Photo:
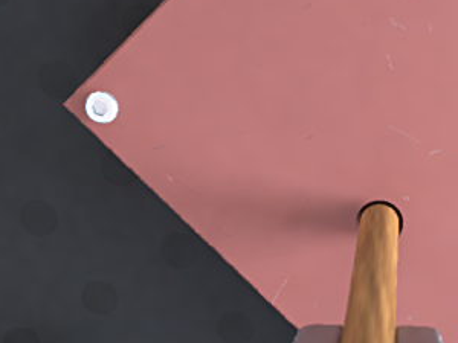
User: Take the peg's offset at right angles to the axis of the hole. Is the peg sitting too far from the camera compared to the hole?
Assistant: No
